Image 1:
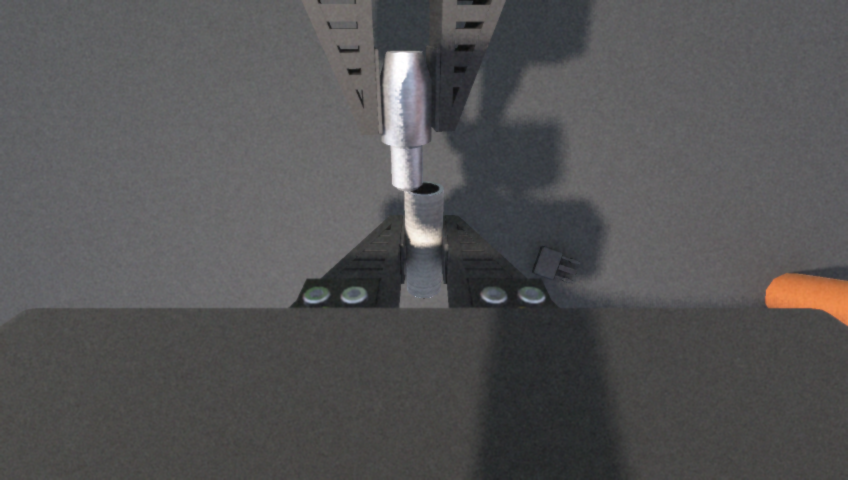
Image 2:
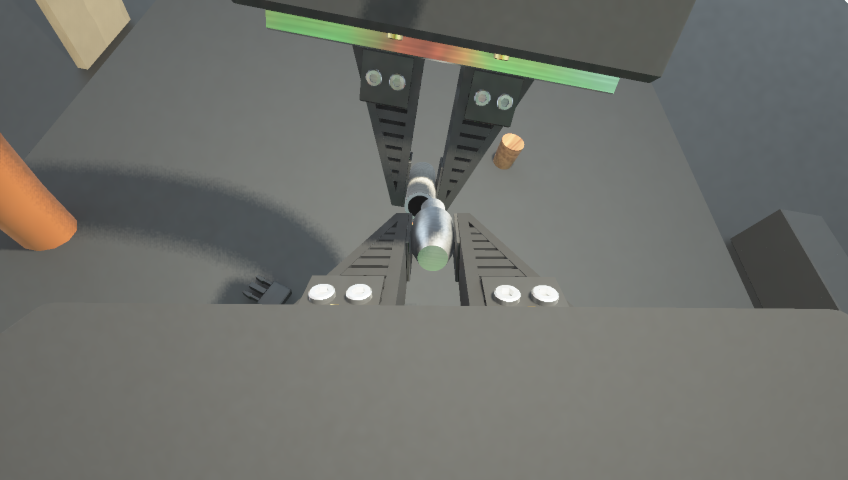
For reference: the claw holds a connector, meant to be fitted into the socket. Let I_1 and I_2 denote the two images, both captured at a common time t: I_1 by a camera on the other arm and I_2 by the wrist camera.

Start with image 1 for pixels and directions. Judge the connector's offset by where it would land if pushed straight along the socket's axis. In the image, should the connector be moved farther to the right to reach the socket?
Yes
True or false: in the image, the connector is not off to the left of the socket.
False
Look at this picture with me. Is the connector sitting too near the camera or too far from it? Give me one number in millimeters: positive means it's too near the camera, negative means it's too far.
+0.6 mm
